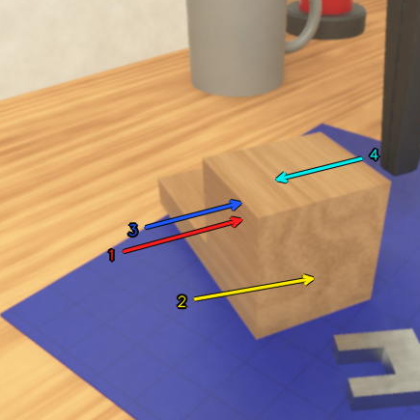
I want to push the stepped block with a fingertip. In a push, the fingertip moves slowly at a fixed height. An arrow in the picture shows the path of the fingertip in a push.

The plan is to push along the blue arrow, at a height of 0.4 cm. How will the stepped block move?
It slides, and turns clockwise by about 35° (seen from above).
